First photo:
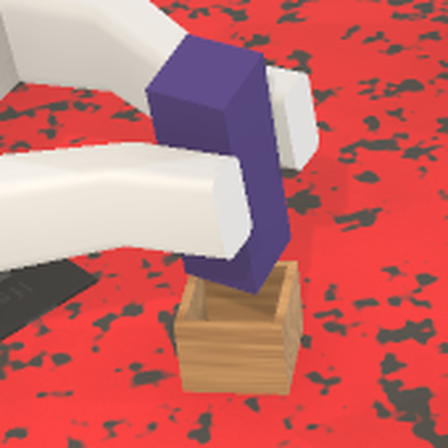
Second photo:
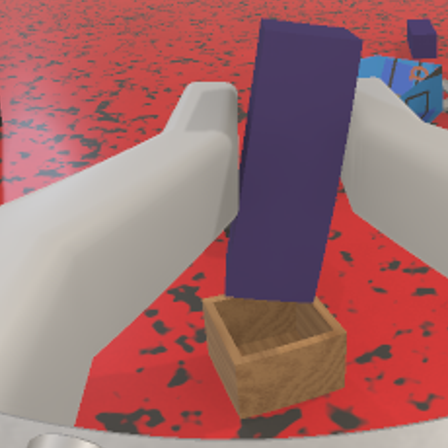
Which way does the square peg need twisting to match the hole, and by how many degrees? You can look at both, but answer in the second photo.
Counterclockwise, 18°
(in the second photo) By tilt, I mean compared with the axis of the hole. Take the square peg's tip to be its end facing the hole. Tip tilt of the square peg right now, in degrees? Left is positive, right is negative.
+10°
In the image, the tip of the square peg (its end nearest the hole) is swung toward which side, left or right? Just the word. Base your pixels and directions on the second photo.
left
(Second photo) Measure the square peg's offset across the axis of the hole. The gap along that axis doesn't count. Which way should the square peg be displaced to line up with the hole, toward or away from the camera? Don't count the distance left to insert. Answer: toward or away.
toward
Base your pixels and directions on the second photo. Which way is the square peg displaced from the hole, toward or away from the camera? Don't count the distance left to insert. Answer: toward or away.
away
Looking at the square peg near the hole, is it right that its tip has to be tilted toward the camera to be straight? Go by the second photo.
No
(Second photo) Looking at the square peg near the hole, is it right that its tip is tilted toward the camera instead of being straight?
Yes
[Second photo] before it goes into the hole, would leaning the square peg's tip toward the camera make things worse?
yes
